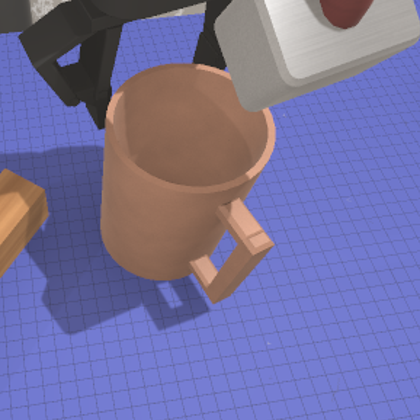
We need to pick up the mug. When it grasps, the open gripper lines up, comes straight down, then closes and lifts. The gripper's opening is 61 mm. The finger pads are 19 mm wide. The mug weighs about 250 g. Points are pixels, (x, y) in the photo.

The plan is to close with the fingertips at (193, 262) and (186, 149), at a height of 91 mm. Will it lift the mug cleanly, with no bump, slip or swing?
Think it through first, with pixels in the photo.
Way in: clear.
The fingers overlap it by 10 mm from their tips.
Width at the pads: 4 mm
Once gripped, the pads press on it about 10° from head-on.
Weight: about 250 g
Center of mass: (174, 198), 33 mm horizontally from the middle of where it's gripped
The pads can hold that.
Answer: Yes
